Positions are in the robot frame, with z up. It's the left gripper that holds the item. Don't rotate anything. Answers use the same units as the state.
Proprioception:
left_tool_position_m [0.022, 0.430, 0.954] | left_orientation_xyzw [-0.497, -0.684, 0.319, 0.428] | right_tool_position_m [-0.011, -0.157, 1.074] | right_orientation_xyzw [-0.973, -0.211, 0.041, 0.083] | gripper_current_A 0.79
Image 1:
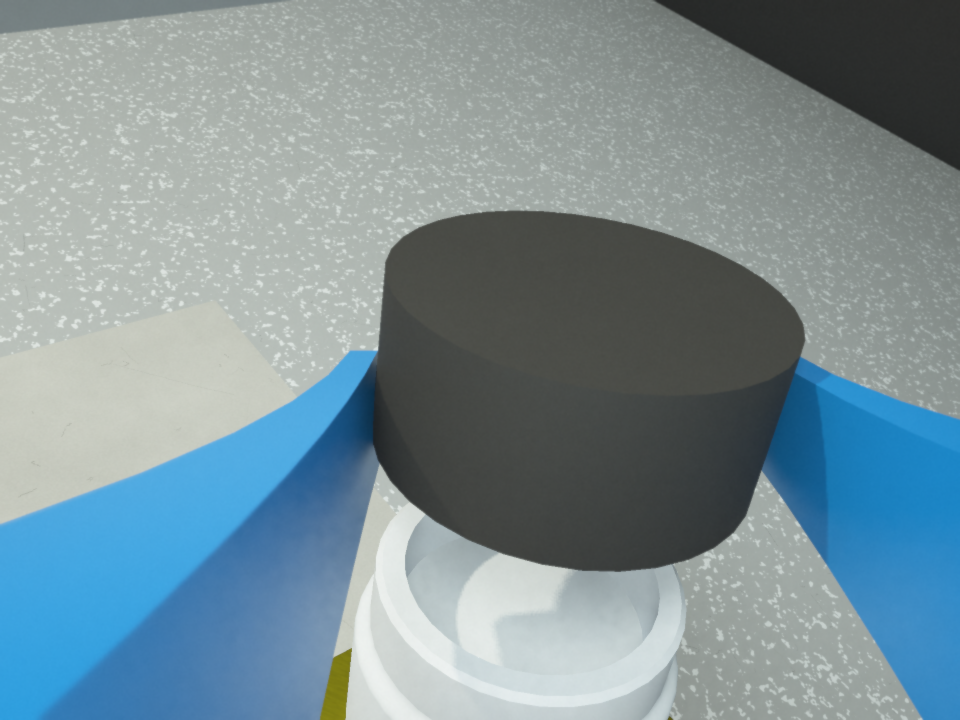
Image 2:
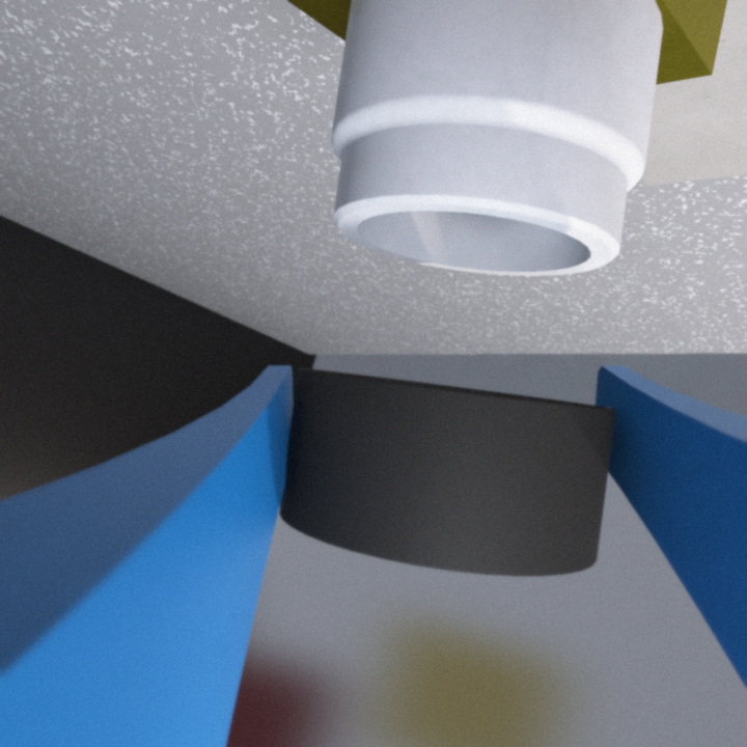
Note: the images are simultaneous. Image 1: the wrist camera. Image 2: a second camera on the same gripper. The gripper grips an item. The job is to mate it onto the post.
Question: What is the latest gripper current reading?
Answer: 0.79 A

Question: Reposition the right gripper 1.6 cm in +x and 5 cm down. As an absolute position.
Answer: [0.005, -0.157, 1.024]
